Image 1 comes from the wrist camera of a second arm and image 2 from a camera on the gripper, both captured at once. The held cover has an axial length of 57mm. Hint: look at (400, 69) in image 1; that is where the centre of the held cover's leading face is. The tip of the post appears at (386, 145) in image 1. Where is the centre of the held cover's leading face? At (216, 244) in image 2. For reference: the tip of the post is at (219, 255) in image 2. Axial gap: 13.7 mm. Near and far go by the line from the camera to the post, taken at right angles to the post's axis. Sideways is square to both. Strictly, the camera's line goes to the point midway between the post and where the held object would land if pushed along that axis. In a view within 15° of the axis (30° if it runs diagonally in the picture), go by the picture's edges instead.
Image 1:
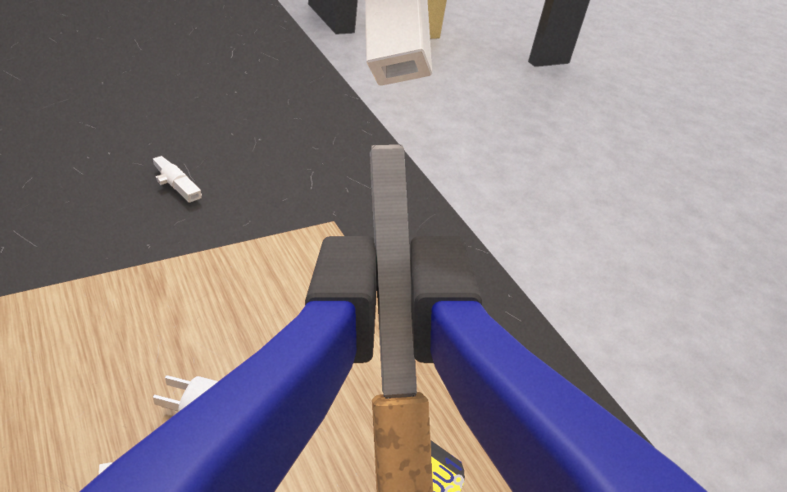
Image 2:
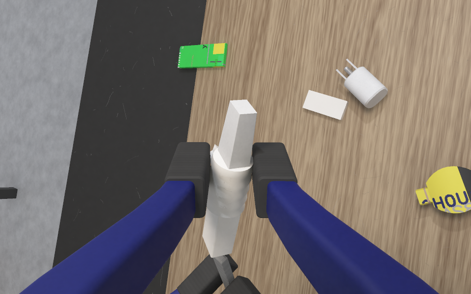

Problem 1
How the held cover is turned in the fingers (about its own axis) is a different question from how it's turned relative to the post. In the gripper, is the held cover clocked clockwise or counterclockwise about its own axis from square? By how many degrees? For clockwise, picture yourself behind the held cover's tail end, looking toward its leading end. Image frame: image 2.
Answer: 21° counterclockwise

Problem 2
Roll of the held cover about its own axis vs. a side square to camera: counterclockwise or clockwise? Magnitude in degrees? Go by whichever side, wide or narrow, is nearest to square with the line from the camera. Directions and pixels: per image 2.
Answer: 28° counterclockwise

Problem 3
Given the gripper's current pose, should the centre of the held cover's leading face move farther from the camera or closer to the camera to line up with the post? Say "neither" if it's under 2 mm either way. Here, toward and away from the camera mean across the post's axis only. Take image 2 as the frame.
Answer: farther

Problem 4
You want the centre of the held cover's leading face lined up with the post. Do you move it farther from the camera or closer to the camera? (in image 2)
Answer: farther

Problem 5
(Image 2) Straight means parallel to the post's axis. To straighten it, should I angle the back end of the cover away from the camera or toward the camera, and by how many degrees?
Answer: Toward the camera, 5 degrees

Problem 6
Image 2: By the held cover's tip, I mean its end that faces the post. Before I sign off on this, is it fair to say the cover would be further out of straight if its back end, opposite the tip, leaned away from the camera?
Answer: Yes

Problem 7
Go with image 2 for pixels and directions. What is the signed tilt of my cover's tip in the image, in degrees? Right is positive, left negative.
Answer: -20°

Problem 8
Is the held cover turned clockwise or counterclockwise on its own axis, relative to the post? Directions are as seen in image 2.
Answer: clockwise

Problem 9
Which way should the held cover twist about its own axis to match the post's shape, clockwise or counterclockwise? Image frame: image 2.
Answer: counterclockwise
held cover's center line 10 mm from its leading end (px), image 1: (397, 25)
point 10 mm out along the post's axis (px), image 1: (383, 91)
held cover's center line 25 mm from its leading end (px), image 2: (226, 193)
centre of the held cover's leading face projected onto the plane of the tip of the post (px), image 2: (223, 261)
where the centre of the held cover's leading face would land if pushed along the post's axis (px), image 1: (403, 144)

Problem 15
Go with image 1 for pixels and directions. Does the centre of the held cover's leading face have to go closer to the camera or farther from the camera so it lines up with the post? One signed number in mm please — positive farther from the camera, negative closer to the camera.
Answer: +0.3
